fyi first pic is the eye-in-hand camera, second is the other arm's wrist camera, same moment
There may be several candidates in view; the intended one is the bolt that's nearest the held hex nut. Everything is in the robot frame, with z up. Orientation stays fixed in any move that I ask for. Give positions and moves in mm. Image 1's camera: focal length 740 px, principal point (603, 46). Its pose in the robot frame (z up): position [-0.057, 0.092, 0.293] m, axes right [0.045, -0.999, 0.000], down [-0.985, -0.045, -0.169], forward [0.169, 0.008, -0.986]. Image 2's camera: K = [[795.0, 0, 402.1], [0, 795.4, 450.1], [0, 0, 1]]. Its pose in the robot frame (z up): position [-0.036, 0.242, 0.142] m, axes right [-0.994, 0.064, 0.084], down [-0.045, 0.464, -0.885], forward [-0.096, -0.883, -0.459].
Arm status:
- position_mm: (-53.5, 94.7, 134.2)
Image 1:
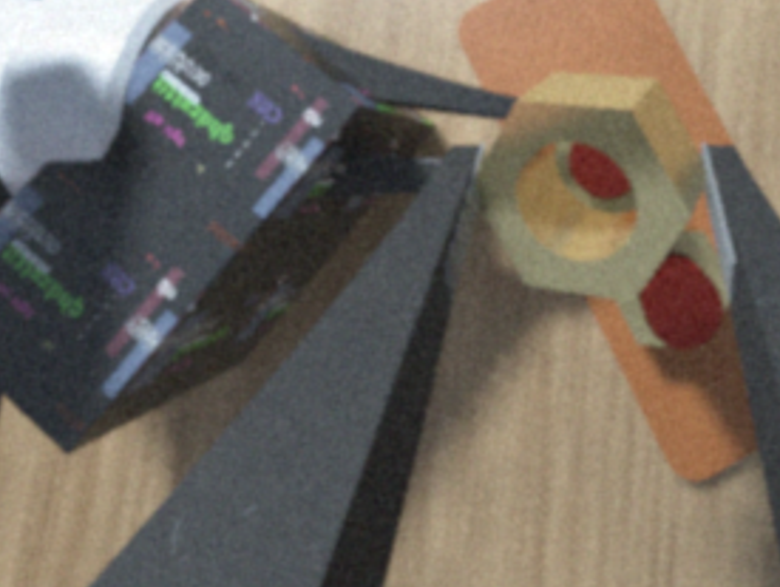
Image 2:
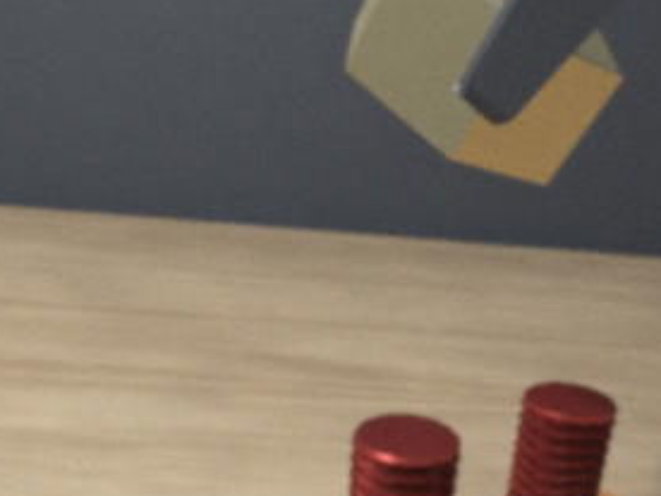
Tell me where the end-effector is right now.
(-53.5, 94.7, 134.2)
